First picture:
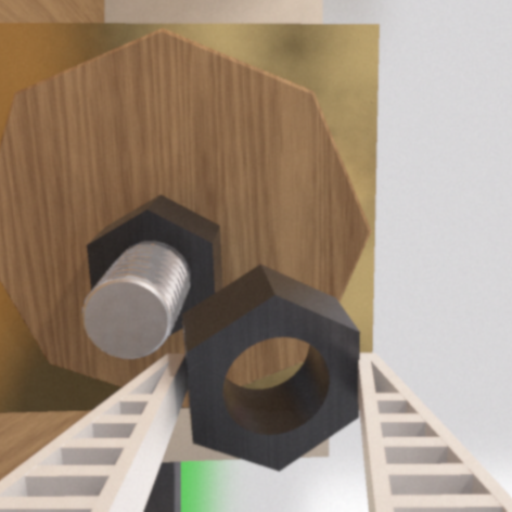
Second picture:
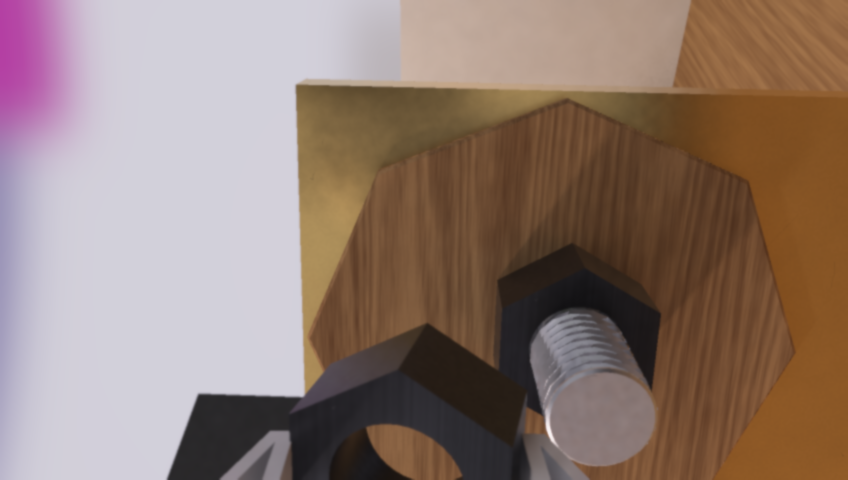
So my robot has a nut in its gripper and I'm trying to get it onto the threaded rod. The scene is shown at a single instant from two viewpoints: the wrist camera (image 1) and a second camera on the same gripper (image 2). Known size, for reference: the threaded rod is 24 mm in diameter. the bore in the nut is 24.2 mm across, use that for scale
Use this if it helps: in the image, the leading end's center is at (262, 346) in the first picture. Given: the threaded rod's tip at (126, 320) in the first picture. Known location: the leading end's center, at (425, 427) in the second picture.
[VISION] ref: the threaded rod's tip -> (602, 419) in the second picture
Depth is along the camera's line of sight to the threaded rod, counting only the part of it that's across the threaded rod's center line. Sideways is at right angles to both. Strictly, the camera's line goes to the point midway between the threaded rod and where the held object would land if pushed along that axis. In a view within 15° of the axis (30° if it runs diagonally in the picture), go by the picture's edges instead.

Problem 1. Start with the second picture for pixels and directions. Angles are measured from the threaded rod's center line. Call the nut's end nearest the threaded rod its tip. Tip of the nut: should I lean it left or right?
Left.

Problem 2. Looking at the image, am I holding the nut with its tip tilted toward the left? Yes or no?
No

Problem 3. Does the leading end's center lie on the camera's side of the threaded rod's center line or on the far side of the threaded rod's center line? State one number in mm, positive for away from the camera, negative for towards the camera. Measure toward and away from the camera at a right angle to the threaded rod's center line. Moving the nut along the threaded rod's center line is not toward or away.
-10.0

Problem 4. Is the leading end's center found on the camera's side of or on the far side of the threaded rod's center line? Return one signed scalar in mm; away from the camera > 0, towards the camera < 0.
-10.0

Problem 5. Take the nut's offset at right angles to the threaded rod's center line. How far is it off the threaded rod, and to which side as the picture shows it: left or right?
35.2 mm to the left

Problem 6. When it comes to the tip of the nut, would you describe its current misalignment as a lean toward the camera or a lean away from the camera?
Away

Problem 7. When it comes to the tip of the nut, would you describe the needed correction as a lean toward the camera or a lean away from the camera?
Toward
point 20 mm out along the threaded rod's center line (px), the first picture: (104, 356)
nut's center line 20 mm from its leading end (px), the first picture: (277, 386)
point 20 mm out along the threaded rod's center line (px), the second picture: (622, 477)
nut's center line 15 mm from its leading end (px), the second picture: (404, 470)
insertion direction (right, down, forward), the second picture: [0.03, -0.30, 0.95]
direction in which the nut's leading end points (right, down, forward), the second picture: [0.24, -0.28, 0.93]
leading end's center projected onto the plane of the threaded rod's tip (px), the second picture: (426, 400)
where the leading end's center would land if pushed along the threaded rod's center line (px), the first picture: (264, 328)

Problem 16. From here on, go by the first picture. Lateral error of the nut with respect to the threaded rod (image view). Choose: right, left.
Right

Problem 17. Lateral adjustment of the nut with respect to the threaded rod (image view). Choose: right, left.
Left
